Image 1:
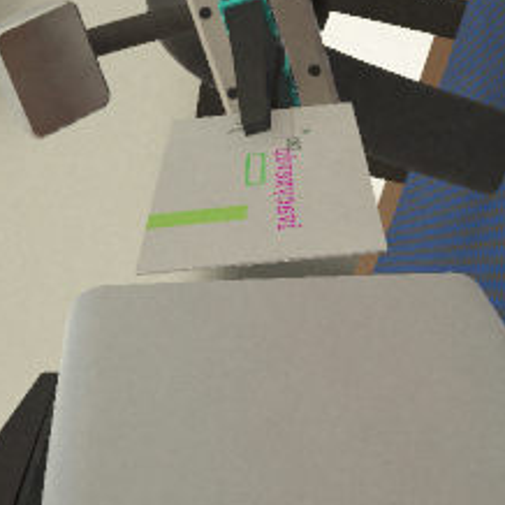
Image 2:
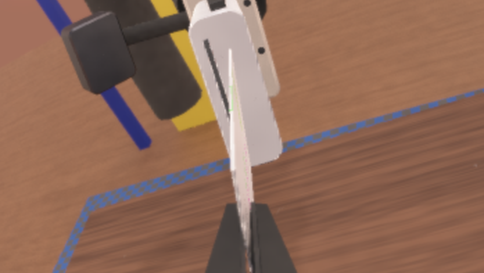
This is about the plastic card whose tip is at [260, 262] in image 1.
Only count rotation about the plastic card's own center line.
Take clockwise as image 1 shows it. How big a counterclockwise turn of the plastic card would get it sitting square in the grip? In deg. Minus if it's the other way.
11

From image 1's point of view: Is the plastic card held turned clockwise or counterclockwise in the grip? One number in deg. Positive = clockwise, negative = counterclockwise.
11
